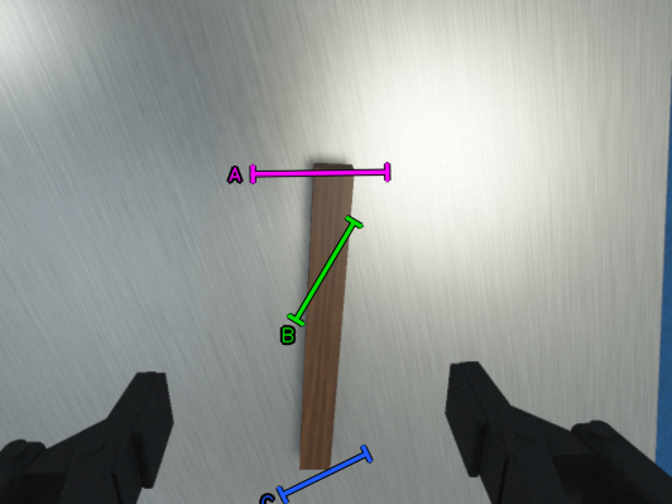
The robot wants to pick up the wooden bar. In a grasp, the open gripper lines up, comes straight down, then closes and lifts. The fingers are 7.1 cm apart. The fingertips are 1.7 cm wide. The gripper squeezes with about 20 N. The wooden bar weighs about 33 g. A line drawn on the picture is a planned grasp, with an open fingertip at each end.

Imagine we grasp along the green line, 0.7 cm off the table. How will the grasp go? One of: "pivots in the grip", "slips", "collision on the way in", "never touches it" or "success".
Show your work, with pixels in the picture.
Open fingertips: (295, 319) and (354, 222)
Way in: a finger hits the wooden bar at (350, 222).
Answer: collision on the way in
